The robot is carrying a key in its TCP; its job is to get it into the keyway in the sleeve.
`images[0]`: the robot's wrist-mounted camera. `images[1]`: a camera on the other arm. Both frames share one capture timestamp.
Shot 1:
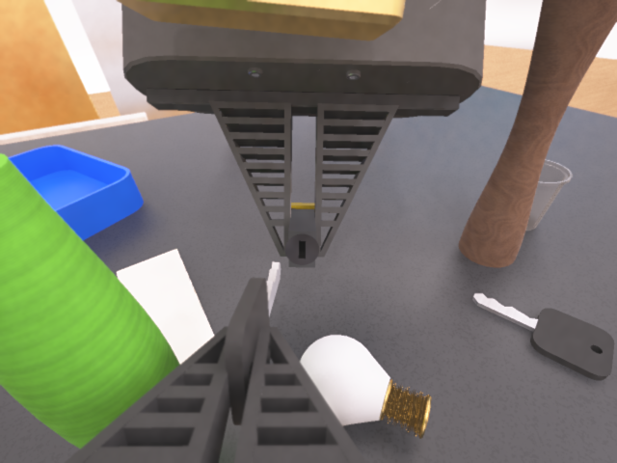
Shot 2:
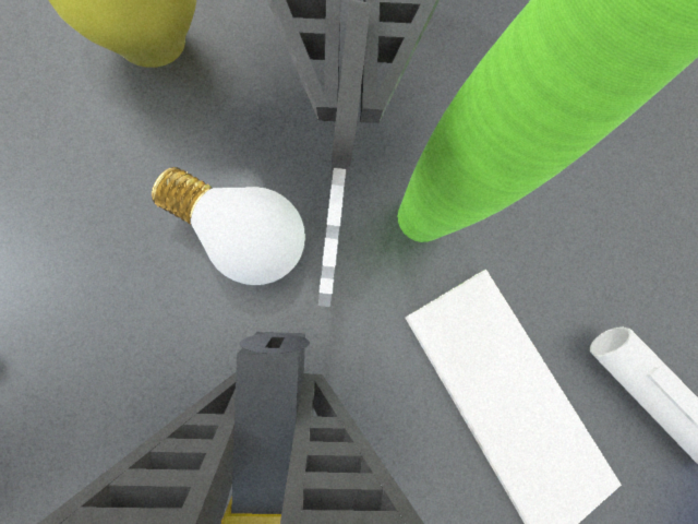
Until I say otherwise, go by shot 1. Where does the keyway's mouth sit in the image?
[302, 249]
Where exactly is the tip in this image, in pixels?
[277, 266]
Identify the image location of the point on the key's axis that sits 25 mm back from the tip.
[264, 307]
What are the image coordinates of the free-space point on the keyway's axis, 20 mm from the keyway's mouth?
[301, 275]
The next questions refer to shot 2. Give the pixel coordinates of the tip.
[323, 305]
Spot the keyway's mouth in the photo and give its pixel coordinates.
[275, 342]
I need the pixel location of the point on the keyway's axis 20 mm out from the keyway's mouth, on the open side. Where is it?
[279, 238]
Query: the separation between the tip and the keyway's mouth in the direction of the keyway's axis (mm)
7
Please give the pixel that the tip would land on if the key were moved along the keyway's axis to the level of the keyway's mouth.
[322, 338]
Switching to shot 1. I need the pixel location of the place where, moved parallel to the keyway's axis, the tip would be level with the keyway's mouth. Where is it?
[278, 258]
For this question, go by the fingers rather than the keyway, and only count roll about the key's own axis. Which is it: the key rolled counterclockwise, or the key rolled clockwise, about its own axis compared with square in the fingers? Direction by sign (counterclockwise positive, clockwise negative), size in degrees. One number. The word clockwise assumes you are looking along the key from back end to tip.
2
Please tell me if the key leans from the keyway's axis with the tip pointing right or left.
right
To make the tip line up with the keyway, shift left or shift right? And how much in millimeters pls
9 mm right
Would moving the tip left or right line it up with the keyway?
right
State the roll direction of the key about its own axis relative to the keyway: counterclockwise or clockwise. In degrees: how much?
1 degree counterclockwise
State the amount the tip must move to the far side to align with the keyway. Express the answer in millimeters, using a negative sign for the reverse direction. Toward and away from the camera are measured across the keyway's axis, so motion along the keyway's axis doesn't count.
-4
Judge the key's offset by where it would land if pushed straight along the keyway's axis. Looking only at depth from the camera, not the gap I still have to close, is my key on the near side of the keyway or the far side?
It's on the far side.
